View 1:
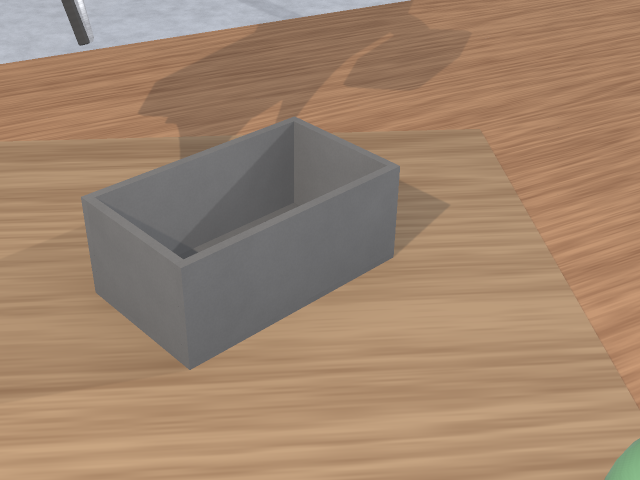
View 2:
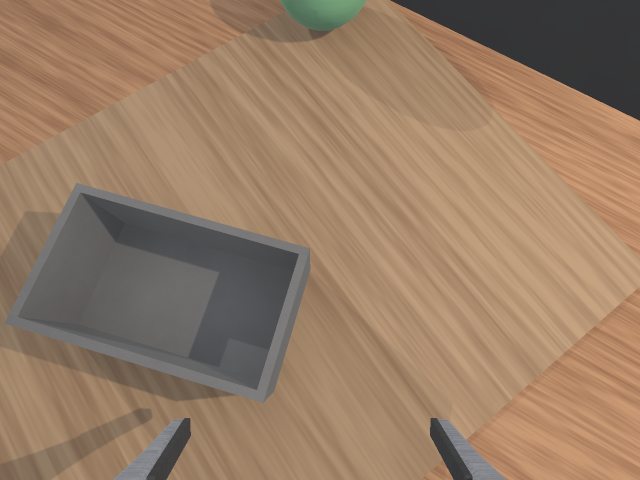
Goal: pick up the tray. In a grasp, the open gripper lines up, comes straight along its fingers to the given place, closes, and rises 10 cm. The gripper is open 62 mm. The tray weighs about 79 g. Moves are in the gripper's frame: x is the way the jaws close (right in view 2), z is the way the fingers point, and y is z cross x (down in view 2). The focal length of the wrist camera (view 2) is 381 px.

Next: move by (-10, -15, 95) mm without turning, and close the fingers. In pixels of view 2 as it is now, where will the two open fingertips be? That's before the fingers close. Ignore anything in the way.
(230, 293) and (353, 294)

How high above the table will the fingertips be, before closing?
25 mm

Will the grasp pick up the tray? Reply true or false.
true

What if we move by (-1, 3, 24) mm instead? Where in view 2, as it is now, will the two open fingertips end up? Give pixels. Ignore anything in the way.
(212, 395) and (405, 395)

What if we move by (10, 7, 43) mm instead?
(254, 383) and (420, 383)

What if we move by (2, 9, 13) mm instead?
(211, 431) and (420, 431)
